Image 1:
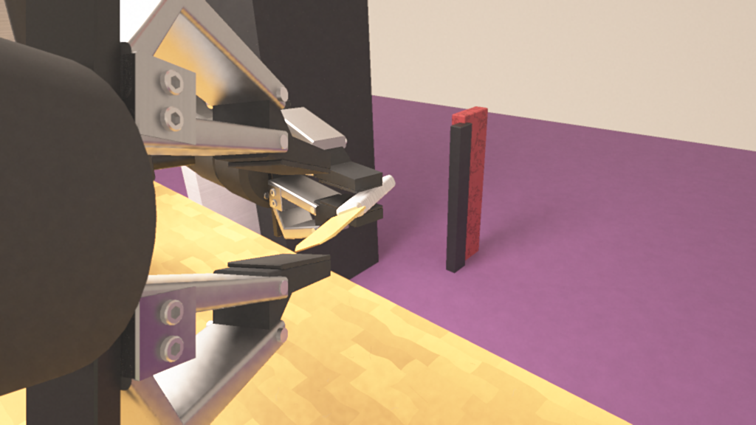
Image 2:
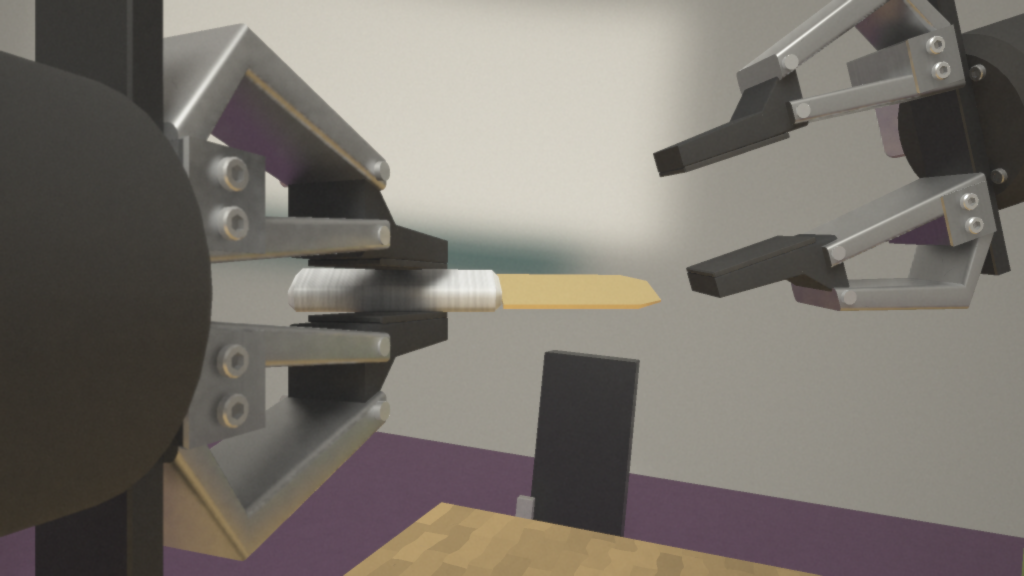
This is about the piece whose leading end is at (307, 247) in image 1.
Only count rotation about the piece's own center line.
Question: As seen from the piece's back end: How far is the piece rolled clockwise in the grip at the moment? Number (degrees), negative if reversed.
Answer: 24
